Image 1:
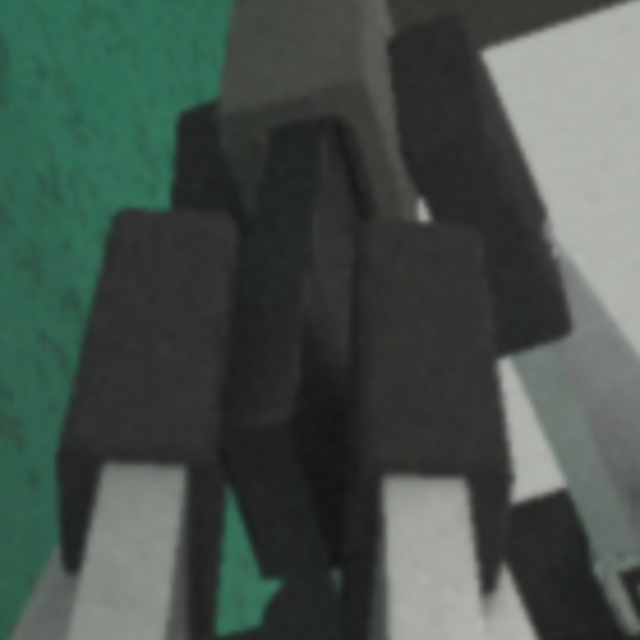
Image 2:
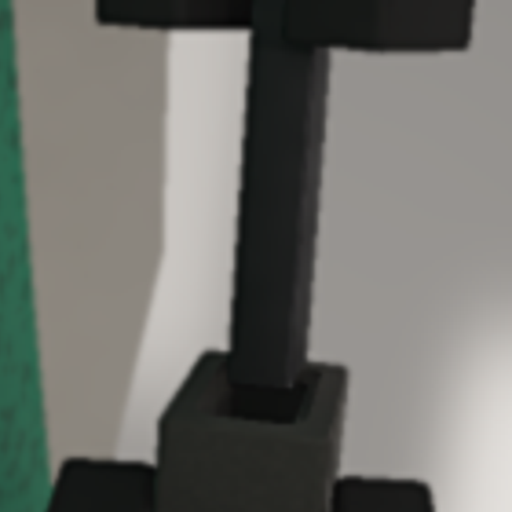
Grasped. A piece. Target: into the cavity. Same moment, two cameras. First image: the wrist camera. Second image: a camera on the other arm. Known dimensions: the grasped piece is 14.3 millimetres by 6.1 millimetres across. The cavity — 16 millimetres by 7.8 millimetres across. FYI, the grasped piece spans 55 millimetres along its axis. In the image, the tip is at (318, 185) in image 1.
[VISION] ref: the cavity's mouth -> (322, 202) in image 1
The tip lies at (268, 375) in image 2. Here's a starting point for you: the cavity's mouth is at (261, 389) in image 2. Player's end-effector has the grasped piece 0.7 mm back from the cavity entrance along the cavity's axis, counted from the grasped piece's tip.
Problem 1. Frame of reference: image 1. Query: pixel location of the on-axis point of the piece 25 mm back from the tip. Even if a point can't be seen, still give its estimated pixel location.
(302, 304)
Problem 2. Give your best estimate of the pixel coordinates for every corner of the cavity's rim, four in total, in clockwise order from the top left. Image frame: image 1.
(261, 141), (338, 123), (380, 259), (306, 277)
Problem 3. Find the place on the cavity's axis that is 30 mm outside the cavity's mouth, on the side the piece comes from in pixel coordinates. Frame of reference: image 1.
(319, 372)
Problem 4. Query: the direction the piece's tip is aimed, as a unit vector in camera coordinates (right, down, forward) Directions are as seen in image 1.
[0.05, -0.40, 0.92]
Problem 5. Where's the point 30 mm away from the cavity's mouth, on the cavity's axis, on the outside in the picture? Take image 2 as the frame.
(288, 78)
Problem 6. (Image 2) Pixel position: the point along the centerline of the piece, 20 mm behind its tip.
(283, 172)
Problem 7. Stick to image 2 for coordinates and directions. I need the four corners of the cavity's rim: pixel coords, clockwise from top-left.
(234, 361), (309, 370), (292, 420), (207, 410)
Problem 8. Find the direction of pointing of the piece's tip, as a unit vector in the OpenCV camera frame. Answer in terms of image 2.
[-0.07, 0.96, 0.27]
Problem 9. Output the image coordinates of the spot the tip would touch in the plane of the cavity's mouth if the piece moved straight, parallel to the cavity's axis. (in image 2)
(267, 383)
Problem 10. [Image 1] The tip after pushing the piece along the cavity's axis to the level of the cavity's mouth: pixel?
(318, 181)
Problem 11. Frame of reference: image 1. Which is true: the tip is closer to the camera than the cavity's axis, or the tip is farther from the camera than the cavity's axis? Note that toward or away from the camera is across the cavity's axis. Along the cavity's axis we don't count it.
Closer
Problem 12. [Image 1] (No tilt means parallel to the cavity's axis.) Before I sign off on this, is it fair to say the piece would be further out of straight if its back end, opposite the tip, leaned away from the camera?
No
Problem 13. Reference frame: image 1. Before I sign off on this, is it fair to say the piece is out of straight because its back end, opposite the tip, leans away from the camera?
No
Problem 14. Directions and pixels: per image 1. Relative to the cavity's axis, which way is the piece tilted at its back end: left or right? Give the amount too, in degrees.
3° left
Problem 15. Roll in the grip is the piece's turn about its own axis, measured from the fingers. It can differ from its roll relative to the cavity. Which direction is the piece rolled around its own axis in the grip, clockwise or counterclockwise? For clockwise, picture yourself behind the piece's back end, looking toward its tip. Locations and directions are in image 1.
Counterclockwise
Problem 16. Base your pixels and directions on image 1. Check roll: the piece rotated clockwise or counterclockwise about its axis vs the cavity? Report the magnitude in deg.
2° clockwise
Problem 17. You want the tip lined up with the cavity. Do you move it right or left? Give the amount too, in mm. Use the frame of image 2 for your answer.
0.5 mm left
